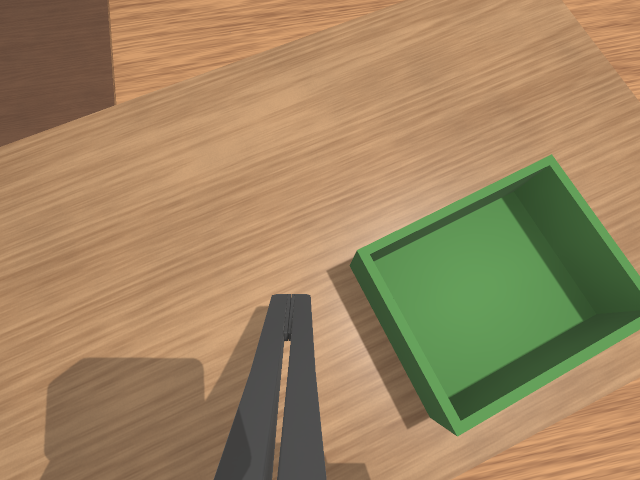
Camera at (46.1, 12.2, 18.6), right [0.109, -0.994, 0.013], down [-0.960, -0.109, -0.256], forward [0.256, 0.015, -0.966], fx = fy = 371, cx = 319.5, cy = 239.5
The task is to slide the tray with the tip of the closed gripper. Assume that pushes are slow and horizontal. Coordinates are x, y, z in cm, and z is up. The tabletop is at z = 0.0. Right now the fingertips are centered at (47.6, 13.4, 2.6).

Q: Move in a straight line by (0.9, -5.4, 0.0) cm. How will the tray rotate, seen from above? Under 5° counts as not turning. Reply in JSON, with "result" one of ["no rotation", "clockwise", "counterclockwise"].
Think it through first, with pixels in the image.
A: The push goes from (291, 297) to (418, 289).
In the image, it goes mostly right.
The center of mass is at (485, 288). Projected to the push's height, it's at (499, 284).
The push's line passes through the center of mass.
Pushing right, through the center of mass, slides it with almost no turn.
Answer: {"result": "no rotation"}

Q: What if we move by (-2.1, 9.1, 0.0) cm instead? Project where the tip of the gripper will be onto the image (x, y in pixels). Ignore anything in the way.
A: (68, 324)

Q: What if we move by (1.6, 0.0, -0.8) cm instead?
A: (296, 264)

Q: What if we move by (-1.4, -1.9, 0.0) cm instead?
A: (332, 335)
